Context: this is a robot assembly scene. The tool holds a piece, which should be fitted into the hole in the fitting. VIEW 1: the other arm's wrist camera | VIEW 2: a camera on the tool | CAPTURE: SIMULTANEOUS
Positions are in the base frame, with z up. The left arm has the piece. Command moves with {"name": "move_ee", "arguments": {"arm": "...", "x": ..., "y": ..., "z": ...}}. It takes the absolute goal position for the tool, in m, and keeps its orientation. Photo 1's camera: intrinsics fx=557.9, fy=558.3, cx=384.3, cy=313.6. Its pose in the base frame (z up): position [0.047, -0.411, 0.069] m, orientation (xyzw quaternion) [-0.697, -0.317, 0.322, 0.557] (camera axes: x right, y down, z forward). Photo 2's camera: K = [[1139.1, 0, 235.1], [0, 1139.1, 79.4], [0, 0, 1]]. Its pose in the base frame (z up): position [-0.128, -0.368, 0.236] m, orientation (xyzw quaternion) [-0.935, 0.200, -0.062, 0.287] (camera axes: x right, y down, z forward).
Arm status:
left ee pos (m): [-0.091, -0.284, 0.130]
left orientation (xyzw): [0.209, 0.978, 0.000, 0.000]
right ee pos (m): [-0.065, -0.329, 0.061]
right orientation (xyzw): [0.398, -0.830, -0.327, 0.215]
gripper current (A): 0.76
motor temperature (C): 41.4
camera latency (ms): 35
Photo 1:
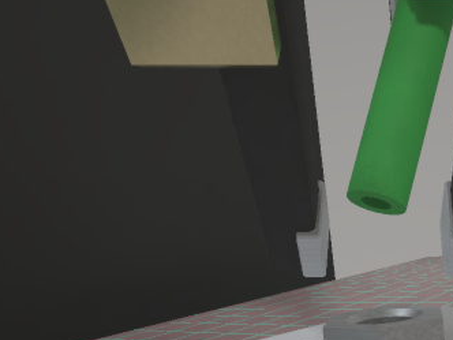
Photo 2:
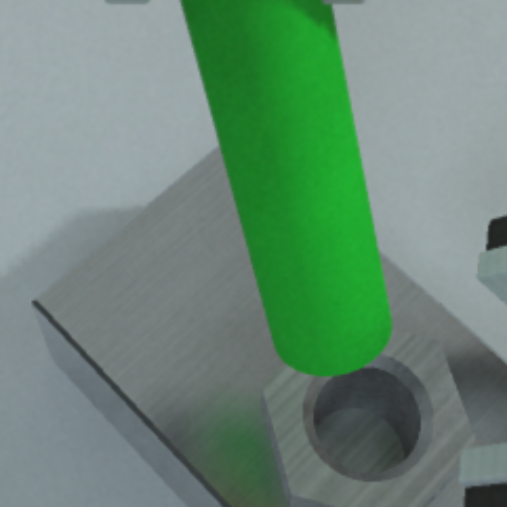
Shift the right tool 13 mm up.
{"name": "move_ee", "arguments": {"arm": "right", "x": -0.065, "y": -0.329, "z": 0.074}}
